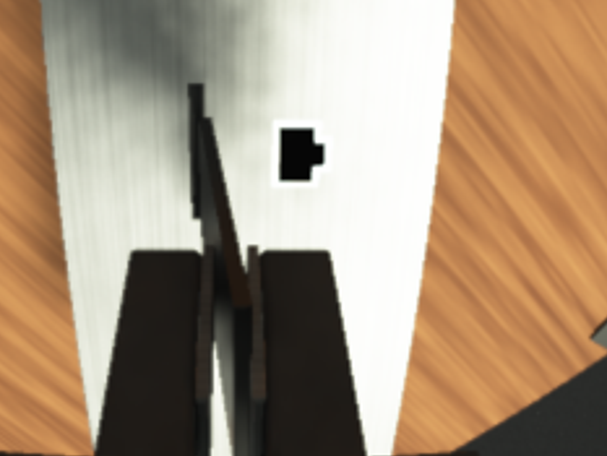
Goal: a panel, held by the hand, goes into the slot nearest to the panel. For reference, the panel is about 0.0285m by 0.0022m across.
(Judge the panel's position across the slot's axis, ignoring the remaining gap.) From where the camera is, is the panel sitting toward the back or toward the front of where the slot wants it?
back

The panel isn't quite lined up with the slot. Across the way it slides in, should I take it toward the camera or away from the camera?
toward

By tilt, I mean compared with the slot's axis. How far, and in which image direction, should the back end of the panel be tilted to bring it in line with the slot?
6° to the left

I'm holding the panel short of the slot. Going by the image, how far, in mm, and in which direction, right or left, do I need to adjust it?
2.1 mm, left

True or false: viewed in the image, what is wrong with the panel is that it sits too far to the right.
True

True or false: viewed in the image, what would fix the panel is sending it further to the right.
False
